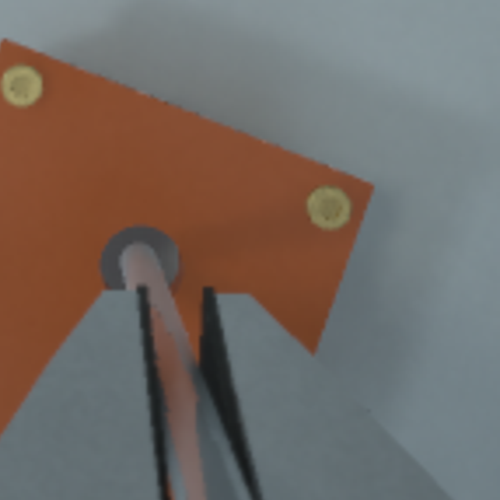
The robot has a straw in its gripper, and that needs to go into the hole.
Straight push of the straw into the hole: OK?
Yes. It's lined up and straight, so guide it straight in.
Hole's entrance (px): (141, 267)
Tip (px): (138, 261)
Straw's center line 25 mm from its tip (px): (152, 305)
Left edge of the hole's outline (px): (99, 267)
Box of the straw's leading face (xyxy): [120, 242, 157, 280]
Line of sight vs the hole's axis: 13°
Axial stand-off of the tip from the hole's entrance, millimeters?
Can't tell exactly from nearly end-on: roughly 0 to 8 mm. A look from the side would help.
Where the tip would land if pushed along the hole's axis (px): (137, 257)
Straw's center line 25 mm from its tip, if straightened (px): (152, 305)
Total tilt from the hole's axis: 0°
